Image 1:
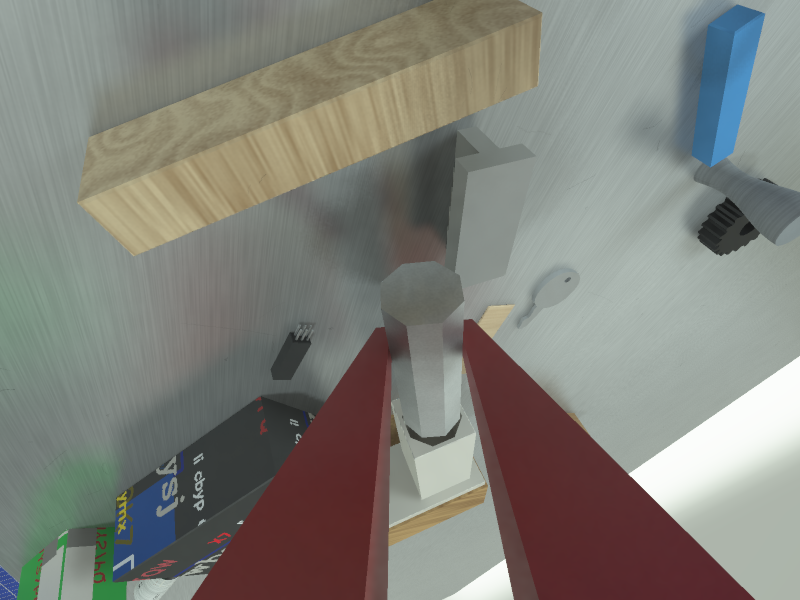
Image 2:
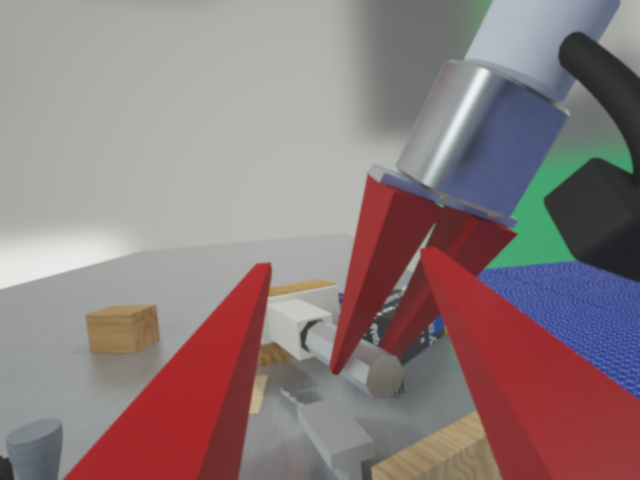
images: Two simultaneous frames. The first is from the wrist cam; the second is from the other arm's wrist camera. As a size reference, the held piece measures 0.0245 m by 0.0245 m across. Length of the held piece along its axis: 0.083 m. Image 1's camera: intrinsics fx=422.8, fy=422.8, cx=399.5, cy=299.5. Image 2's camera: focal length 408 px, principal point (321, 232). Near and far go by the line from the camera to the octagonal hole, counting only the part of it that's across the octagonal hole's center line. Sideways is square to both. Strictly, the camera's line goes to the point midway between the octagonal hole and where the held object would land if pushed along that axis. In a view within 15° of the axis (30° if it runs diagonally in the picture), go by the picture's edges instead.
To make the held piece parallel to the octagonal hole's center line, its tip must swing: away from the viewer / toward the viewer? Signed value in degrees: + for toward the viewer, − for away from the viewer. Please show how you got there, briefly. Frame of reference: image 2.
If it were straight, the held piece would be seen about 30° from end-on
It's seen about 31° from end-on
Its tail end leans 31 - 30 = 1° away from the viewer, so its tip points toward the viewer
Answer: -1
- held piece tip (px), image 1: (431, 410)
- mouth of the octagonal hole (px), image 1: (431, 416)
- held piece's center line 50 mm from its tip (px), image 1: (426, 350)
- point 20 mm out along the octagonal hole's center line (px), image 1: (430, 397)
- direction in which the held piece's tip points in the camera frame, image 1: [0.09, 0.63, 0.77]
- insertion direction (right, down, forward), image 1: [0.09, 0.62, 0.78]
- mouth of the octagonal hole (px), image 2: (315, 336)
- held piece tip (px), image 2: (321, 338)
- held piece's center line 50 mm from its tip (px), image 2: (355, 359)
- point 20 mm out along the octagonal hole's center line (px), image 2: (327, 343)
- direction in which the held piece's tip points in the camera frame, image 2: [-0.44, -0.03, 0.90]
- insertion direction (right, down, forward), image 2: [-0.44, -0.02, 0.90]
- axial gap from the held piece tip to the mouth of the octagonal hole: 8.9 mm
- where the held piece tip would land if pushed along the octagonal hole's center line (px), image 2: (316, 335)
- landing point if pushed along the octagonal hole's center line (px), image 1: (431, 418)
